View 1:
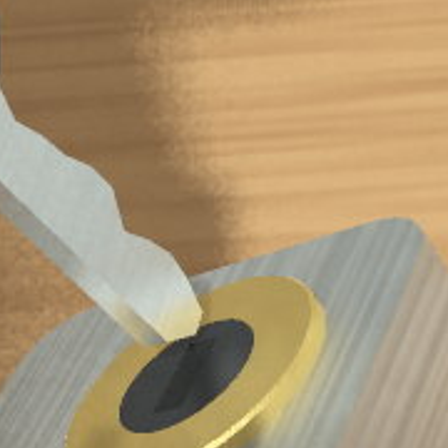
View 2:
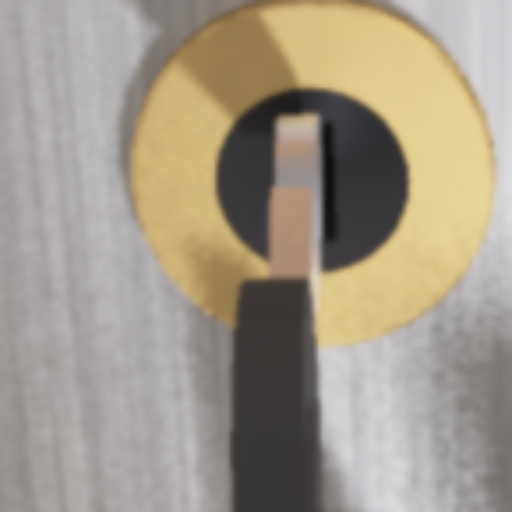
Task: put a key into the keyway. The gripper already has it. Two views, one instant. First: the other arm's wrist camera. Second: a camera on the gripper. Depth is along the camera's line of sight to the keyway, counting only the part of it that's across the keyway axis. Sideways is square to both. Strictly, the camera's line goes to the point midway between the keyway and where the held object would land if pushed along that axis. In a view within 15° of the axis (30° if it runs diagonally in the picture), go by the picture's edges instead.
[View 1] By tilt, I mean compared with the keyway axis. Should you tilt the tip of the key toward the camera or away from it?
toward

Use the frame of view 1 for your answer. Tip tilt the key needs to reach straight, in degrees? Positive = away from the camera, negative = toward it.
-9°

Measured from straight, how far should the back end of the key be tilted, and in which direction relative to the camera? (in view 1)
9°, away from the camera

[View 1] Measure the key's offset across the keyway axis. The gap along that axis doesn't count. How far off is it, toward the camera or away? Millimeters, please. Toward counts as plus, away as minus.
-3.7 mm

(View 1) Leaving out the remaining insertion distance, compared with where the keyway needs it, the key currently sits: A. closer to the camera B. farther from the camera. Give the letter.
B

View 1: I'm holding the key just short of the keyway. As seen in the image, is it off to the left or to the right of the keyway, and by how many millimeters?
To the right, 2.9 mm

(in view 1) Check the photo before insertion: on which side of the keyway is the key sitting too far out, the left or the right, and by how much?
The right, 2.9 mm

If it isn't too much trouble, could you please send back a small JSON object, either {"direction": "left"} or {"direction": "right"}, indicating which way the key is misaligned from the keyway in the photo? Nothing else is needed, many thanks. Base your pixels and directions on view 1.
{"direction": "right"}

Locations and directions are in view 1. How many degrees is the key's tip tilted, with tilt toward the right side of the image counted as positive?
7°
